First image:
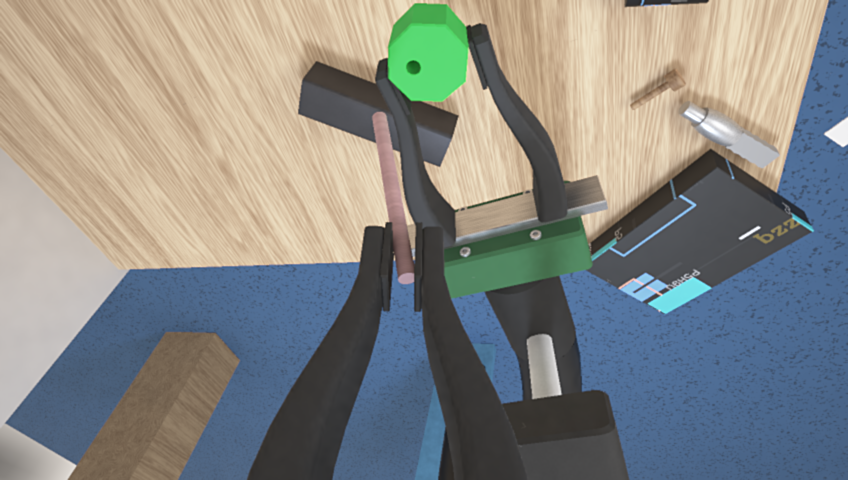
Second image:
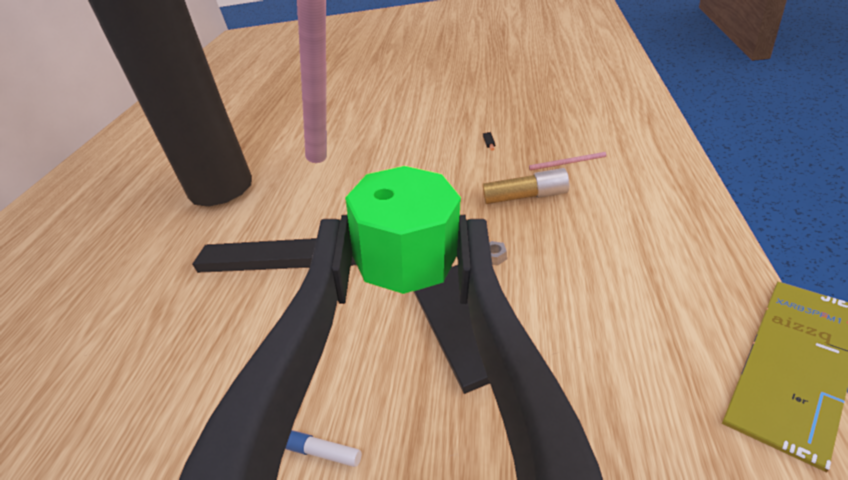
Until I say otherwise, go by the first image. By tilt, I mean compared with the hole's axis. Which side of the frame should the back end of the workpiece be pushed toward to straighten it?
Left
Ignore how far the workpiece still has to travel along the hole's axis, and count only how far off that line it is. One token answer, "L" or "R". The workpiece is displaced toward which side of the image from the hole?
L
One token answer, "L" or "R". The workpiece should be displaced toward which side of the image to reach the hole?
R
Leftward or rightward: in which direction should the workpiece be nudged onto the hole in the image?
Rightward
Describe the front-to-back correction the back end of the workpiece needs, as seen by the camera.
Leaning toward the camera
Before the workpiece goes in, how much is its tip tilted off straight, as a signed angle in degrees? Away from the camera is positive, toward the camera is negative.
-5°
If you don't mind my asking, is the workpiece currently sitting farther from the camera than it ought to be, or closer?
farther
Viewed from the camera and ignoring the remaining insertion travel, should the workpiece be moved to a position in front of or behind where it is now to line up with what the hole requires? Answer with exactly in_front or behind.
in_front
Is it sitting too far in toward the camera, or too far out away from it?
Too far out away from it
